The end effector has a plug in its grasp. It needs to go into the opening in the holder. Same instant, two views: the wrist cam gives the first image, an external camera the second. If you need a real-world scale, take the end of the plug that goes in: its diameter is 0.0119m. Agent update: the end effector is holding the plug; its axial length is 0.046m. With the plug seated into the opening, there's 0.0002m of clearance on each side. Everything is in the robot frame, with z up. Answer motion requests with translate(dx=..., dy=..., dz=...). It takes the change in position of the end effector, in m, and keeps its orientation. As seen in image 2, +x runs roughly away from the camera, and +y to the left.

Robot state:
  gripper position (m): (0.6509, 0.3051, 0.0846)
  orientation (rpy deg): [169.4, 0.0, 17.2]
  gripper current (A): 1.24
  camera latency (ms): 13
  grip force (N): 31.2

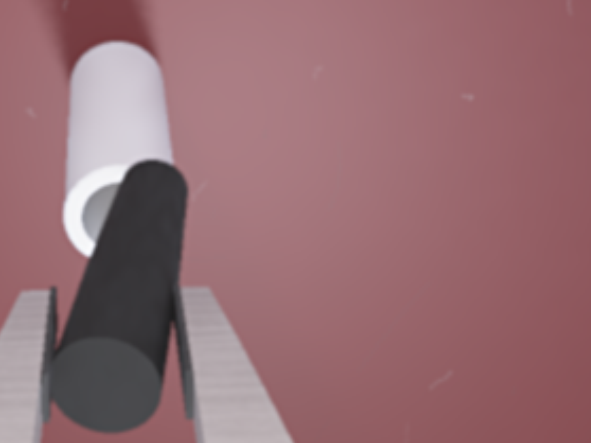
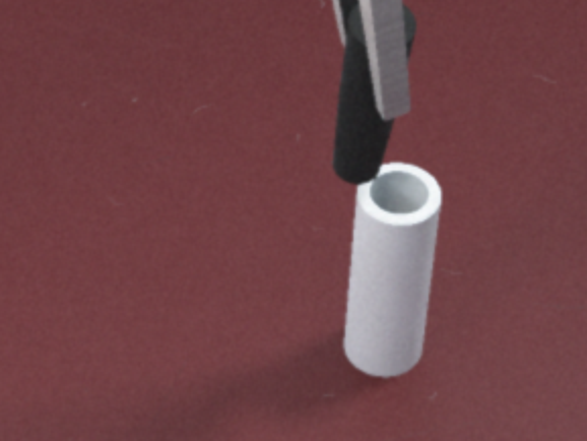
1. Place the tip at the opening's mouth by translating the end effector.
translate(dx=-0.0021, dy=-0.0089, dz=-0.0061)
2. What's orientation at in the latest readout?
[169.4, 0.0, 17.2]
